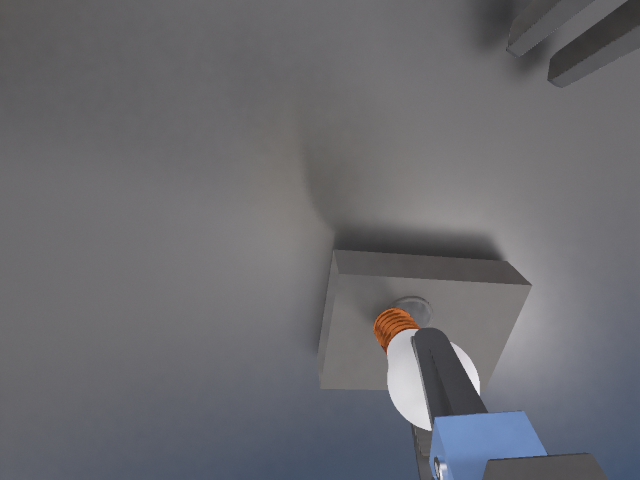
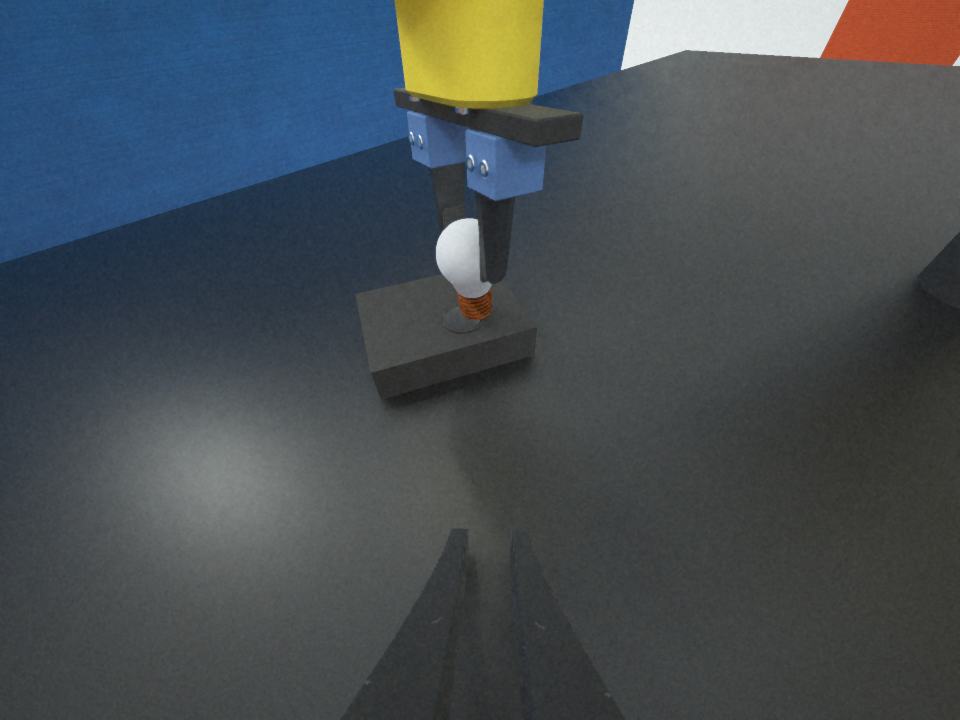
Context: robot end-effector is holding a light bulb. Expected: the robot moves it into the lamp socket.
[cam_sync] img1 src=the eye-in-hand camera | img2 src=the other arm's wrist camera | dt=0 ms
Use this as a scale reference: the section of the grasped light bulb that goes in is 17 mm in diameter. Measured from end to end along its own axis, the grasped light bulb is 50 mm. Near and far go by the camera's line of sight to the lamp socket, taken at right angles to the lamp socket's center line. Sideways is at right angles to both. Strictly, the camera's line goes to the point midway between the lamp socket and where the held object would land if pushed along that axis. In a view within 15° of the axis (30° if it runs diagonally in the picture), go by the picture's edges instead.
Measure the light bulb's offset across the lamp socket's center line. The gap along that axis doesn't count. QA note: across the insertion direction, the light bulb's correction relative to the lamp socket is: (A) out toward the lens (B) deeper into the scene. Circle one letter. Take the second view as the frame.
A
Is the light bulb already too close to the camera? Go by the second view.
No
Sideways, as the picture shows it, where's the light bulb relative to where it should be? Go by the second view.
Too far right
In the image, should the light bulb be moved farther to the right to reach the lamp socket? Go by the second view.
No
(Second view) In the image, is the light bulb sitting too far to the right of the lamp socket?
Yes
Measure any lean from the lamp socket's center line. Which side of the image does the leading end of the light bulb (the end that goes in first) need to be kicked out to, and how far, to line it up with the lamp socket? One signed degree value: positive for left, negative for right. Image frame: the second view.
3°
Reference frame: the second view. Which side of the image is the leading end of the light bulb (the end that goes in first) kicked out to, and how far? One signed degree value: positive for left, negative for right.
-3°
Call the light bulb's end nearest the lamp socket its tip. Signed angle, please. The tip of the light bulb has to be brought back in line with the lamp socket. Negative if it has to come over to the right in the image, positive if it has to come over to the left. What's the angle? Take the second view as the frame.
3°
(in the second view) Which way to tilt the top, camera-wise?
Away from the camera.
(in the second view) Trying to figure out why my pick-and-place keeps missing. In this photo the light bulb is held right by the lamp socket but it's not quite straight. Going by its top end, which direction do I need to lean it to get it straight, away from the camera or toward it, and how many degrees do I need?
Away from the camera, 11°
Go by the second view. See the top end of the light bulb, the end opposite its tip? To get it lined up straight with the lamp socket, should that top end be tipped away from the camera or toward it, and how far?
Away from the camera, 11 degrees.
